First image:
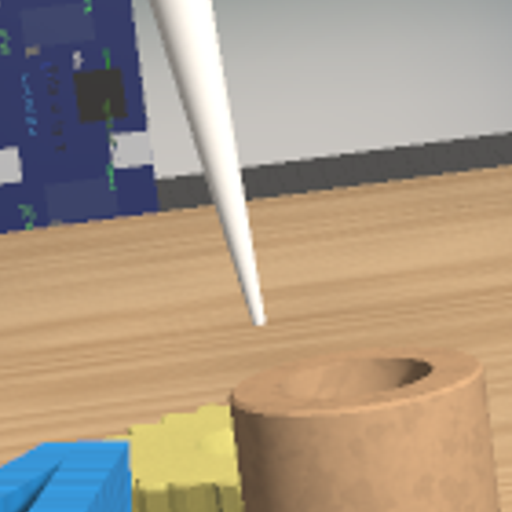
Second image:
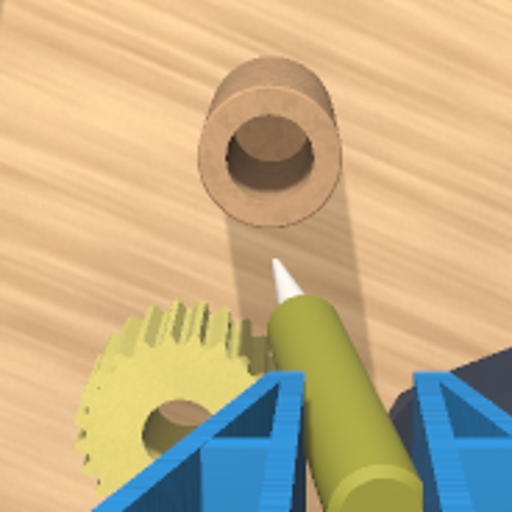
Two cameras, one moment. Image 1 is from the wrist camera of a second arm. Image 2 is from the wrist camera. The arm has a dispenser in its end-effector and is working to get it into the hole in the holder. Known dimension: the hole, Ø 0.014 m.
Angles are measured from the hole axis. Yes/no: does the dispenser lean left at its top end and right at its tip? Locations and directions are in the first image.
yes
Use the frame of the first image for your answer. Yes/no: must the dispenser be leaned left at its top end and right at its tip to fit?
no
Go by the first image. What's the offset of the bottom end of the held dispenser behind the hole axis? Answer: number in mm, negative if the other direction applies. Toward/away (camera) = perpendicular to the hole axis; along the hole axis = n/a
+14
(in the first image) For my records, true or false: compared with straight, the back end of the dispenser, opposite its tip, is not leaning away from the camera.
True
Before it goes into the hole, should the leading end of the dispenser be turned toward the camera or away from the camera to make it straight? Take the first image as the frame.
toward
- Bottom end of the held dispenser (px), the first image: (259, 323)
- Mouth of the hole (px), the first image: (356, 377)
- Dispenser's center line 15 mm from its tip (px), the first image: (221, 170)
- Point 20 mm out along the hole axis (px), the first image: (329, 159)
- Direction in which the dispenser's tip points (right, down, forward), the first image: [0.20, 0.95, 0.24]
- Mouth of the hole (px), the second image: (269, 158)
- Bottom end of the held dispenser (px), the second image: (275, 261)
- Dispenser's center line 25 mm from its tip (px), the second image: (294, 307)
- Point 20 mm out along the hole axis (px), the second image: (268, 183)
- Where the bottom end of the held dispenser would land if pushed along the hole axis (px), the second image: (276, 257)
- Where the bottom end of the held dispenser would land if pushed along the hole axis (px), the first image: (263, 355)
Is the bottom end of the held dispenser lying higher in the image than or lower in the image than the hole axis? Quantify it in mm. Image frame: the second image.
16 mm lower
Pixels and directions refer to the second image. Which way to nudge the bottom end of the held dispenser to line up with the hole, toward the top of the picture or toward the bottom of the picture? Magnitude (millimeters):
16 mm up
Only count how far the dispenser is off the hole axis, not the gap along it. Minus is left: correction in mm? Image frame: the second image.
-1 mm
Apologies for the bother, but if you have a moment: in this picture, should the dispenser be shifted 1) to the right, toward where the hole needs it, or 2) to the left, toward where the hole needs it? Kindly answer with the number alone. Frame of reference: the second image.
2
